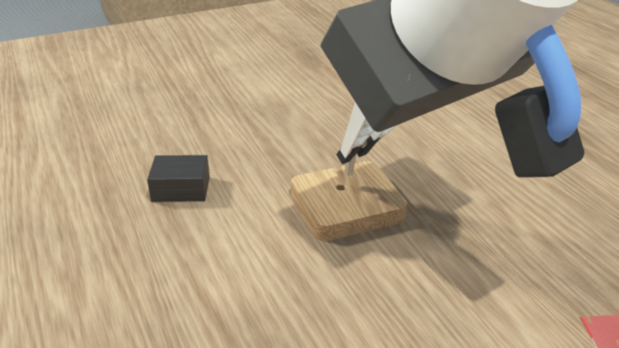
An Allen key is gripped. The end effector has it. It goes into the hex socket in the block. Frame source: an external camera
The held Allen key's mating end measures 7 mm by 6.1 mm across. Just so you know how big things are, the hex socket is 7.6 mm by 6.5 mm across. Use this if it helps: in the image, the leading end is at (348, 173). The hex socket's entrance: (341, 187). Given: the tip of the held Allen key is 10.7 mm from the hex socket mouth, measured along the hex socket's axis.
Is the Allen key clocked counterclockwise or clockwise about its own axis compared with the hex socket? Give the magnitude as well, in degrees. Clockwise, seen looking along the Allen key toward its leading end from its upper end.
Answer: Can't tell exactly from this view: probably between 9° counterclockwise and 52° counterclockwise. I'd look again from closer, or from another side.
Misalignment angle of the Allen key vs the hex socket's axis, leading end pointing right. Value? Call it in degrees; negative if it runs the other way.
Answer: -5
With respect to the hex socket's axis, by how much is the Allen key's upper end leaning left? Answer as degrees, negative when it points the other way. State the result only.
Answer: -5
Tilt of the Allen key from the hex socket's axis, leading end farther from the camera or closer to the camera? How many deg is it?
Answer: Hard to tell from this view: probably between 28° closer and 2° farther. A closer look or another angle would help.
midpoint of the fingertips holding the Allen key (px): (351, 154)
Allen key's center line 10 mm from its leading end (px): (350, 162)
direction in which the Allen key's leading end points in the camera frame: [-0.09, 0.84, 0.53]
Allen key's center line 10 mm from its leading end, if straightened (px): (349, 162)
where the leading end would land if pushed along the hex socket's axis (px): (348, 185)
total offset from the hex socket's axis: 5.7 mm
